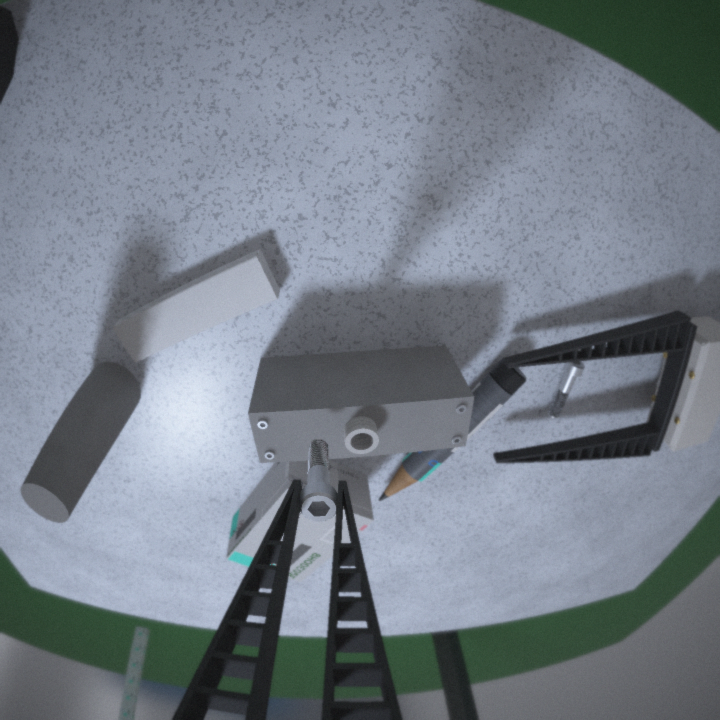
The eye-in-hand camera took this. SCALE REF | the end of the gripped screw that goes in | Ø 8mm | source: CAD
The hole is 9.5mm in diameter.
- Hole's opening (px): [361, 441]
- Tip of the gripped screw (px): [318, 446]
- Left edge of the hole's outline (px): [350, 442]
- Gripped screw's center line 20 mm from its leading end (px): [318, 475]
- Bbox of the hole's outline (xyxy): [350, 433, 373, 450]
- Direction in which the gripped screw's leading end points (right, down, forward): [-0.09, -0.32, 0.94]
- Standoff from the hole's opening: 5.0 mm
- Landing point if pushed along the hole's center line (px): [318, 438]
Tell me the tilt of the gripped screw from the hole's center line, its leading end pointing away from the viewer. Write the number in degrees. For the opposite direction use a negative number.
11.4
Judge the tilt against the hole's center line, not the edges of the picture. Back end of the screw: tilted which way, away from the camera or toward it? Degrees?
Toward the camera, 11.4°
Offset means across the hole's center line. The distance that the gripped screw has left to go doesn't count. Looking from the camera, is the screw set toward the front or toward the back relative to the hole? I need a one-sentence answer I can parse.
It is set toward the front.
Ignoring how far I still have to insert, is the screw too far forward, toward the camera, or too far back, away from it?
It's too far forward.
